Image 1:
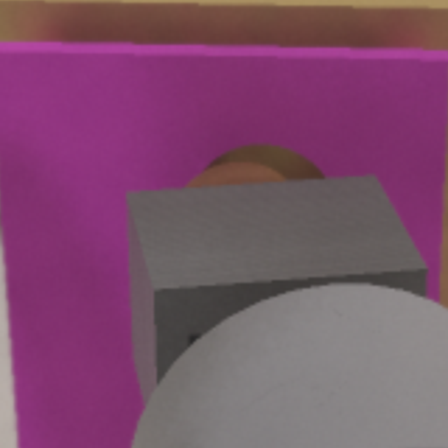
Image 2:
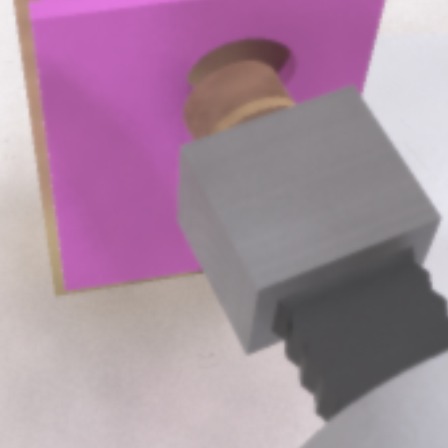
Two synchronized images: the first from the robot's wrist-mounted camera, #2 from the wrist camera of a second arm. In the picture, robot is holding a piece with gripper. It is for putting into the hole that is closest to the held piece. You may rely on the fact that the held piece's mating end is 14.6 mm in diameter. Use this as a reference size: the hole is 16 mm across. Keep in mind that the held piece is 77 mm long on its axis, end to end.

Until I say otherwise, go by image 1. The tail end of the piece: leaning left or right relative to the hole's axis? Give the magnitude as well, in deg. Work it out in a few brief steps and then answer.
Tip at (235, 223)
30 mm back along its center line: (285, 354)
If it were straight, that would be at (210, 355)
The difference has a component of 73.6 px right
At about 10.78 px/mm, that's 73.6 / 10.78 = 6.8 mm
Its tail end leans asin(6.8 / 30) = 13° that way, so its tip points left
So: right, 13°

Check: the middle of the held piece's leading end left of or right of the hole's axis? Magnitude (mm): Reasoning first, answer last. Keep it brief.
Tip at (235, 223), hole at (263, 214)
Gap along the axis ≈ 3.4 mm
Pushed straight in, it lands at (238, 210)
Its miss has a component of 25.2 px left
Scale that way ≈ 9.34 px/mm
Offset = 25.2 / 9.34 = 2.7 mm
So: left, 2.7 mm
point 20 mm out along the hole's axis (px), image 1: (249, 295)
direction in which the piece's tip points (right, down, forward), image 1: [-0.17, -0.50, 0.85]
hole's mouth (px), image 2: (241, 75)
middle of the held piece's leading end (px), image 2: (228, 95)
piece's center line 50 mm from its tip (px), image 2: (411, 408)
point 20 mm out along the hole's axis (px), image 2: (274, 192)
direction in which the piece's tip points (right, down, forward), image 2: [-0.40, -0.75, 0.53]
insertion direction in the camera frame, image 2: [-0.18, -0.80, 0.57]
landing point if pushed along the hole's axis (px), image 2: (223, 76)

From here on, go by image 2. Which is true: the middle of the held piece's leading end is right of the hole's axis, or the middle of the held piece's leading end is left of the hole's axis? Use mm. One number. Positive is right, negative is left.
-2.5

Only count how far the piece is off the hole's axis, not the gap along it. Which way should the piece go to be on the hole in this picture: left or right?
right
